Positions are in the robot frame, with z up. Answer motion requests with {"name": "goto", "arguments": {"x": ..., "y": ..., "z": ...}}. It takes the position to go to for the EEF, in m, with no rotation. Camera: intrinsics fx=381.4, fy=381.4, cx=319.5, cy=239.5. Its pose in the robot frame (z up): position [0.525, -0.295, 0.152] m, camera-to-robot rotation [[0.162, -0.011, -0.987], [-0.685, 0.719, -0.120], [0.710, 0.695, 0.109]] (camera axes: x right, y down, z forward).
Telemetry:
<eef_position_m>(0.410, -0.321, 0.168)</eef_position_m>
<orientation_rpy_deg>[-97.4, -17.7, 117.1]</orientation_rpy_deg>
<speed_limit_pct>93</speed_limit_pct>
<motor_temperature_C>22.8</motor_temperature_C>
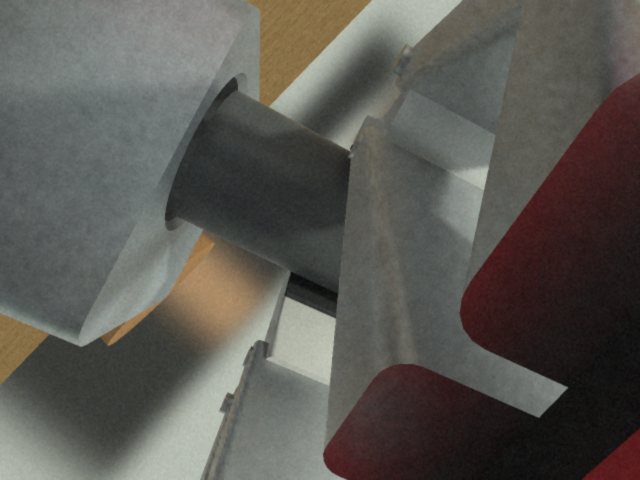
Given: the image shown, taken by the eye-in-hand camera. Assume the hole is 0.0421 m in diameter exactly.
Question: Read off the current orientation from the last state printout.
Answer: [-97.4, -17.7, 117.1]
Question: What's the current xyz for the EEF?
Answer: (0.410, -0.321, 0.168)
